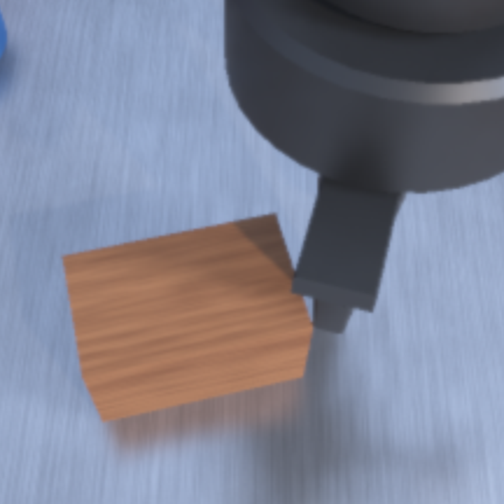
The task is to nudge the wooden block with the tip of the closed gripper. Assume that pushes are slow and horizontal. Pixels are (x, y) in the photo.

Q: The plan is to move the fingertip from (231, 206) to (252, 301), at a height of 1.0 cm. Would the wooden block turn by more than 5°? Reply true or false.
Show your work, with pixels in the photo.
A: In the photo, it goes mostly down.
The center of mass is at (187, 319). Projected to the push's height, it's at (189, 332).
The push's line passes right of the center of mass.
Pushing down, right of the center of mass, turns it clockwise.
Answer: true
